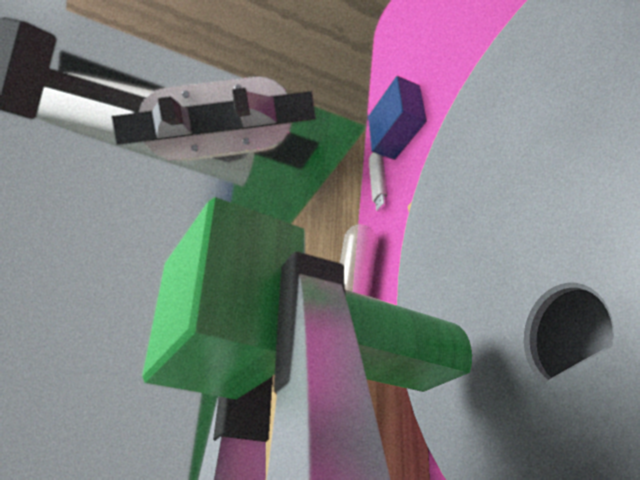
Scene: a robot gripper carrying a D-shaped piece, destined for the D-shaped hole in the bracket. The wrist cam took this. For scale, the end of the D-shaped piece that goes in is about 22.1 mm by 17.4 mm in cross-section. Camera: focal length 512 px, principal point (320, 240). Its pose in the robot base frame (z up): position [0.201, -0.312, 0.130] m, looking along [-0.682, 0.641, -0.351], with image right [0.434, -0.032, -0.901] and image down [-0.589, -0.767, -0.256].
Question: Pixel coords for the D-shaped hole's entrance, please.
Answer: (564, 335)

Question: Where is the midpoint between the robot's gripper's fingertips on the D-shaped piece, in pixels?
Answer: (278, 304)

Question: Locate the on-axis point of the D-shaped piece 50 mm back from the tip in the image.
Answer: (284, 319)

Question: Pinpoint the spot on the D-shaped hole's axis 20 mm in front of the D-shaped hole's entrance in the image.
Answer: (499, 318)

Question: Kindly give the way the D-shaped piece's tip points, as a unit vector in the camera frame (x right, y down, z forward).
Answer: [0.85, 0.30, 0.43]

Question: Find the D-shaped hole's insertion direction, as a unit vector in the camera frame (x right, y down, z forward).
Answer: [0.90, 0.26, 0.35]

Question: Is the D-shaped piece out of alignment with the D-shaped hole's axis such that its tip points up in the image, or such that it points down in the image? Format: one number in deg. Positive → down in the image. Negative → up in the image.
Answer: 2

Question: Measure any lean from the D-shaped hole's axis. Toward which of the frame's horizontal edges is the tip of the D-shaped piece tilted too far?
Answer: Toward the bottom edge

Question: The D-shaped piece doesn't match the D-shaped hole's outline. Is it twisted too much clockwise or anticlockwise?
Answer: clockwise

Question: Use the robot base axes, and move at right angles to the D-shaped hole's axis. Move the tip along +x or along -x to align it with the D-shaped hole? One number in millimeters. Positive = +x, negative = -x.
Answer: 30

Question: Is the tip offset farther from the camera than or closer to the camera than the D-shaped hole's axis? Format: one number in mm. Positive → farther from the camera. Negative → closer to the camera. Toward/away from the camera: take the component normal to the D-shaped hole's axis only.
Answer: 28

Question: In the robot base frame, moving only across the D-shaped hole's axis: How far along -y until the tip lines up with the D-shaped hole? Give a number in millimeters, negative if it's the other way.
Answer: 5

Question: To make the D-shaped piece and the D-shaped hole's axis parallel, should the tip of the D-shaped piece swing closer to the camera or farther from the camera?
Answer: closer

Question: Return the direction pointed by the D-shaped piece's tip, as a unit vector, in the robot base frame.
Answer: [-0.10, 0.02, -0.99]

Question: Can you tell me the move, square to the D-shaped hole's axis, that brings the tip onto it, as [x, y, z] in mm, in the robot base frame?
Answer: [30.4, -5.0, 0.0]
